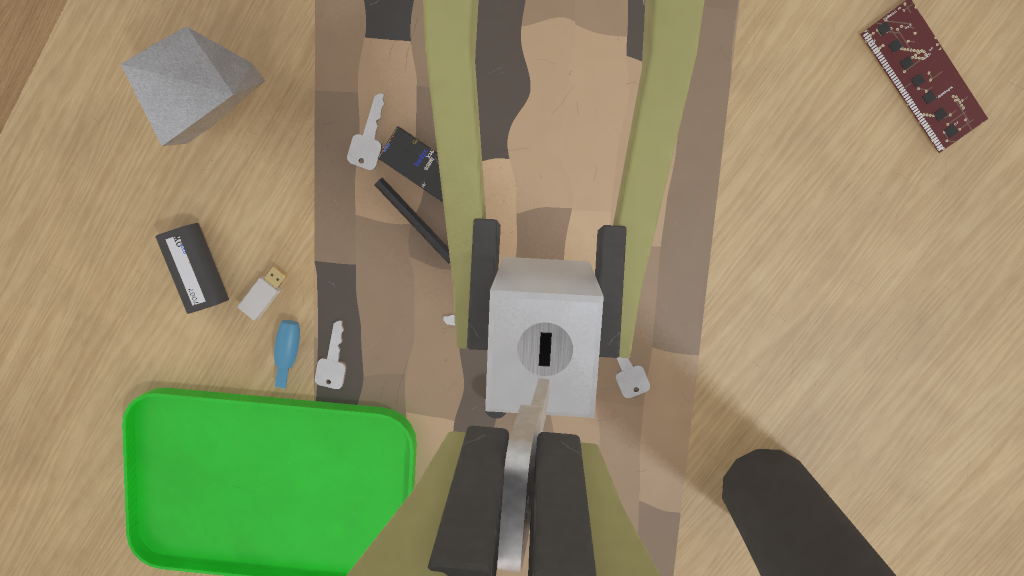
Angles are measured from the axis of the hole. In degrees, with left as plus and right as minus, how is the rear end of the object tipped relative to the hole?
+5°

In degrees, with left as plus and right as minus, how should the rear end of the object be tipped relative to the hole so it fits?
-5°

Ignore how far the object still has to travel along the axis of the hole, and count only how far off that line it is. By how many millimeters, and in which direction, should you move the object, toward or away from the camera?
1 mm toward the camera

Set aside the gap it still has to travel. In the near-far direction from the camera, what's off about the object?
It's too far from the camera.
